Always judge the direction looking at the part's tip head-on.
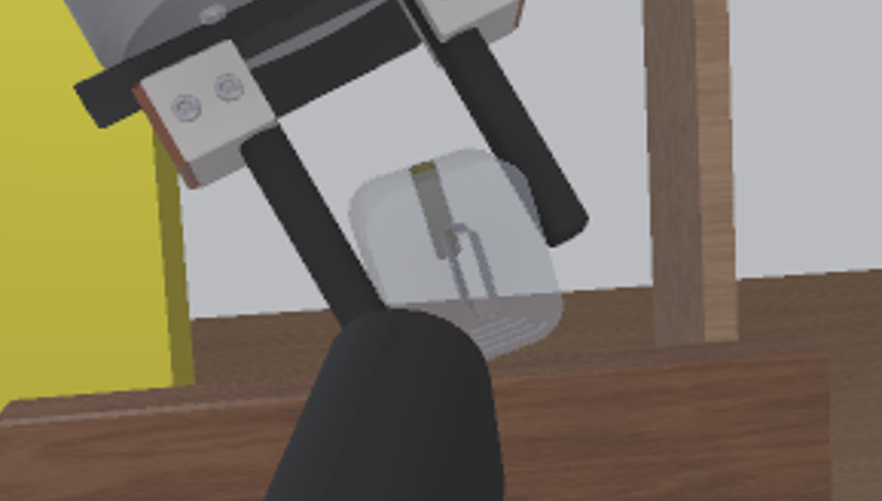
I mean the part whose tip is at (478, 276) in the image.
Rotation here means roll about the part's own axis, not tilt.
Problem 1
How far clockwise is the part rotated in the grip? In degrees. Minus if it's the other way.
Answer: 9.8
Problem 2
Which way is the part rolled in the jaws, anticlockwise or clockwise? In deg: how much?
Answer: clockwise, 9.8°
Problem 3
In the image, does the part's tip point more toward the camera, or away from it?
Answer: toward
